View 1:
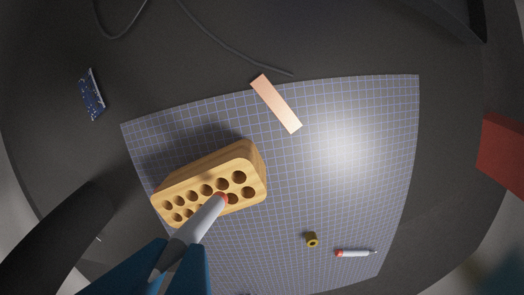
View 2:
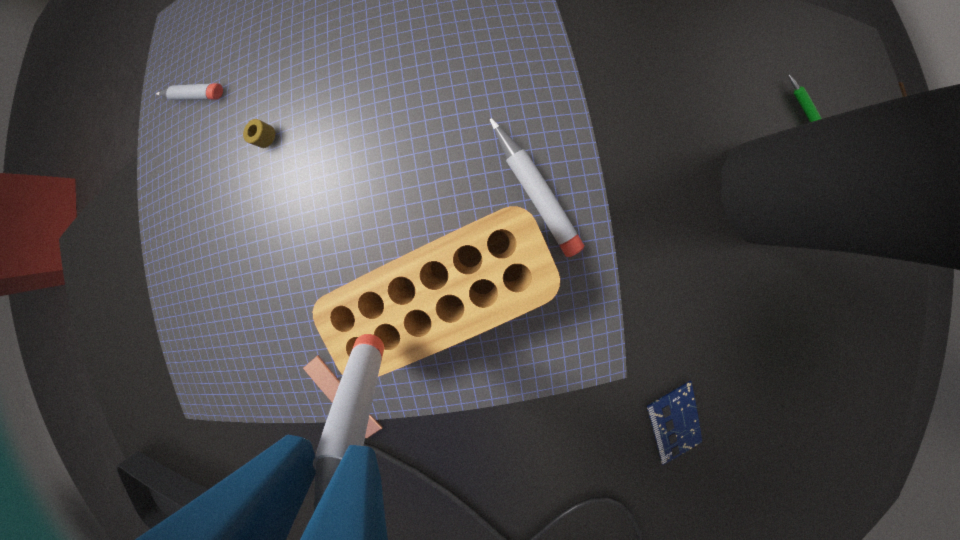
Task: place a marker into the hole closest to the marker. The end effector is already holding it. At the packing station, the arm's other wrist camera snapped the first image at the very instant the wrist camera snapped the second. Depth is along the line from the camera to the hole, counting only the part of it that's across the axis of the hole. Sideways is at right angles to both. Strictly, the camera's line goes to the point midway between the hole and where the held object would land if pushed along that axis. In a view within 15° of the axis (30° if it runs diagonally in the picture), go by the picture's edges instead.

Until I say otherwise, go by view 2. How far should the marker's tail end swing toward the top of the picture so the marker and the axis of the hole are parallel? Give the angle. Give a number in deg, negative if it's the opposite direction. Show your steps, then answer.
Leading end at [370, 345]
50 mm back along its center line: [344, 431]
If it were straight, that would be at [319, 397]
The difference has a component of 34.9 px toward the bottom of the picture
At about 3.0 px/mm, that's 34.9 / 3.0 = 11.6 mm
Its tail end leans asin(11.6 / 50) = 13° that way, so its leading end points toward the top of the picture
Answer: 13
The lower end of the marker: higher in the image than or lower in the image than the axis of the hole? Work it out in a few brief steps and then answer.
Leading end at [370, 345], hole at [386, 337]
Gap along the axis ≈ 18.0 mm
Pushed straight in, it lands at [381, 333]
Its miss has a component of 3.1 px toward the top of the picture
Scale that way ≈ 2.07 px/mm
Offset = 3.1 / 2.07 = 1.5 mm
Answer: higher
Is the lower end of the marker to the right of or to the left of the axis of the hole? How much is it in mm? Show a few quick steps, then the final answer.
Leading end at [370, 345], hole at [386, 337]
Gap along the axis ≈ 18.0 mm
Pushed straight in, it lands at [381, 333]
Its miss has a component of 5.0 px left
Scale that way ≈ 2.06 px/mm
Offset = 5.0 / 2.06 = 2.4 mm
Answer: left, 2.4 mm
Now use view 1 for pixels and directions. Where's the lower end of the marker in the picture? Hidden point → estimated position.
[220, 198]
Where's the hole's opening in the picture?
[221, 184]
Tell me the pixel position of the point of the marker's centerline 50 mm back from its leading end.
[191, 231]
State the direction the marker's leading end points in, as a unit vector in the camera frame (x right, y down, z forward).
[0.12, -0.12, 0.99]
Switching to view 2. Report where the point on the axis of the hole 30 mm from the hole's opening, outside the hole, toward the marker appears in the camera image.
[366, 359]
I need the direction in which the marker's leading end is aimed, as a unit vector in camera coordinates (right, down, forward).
[-0.12, -0.32, 0.94]
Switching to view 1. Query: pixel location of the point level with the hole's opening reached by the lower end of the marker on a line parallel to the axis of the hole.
[224, 185]
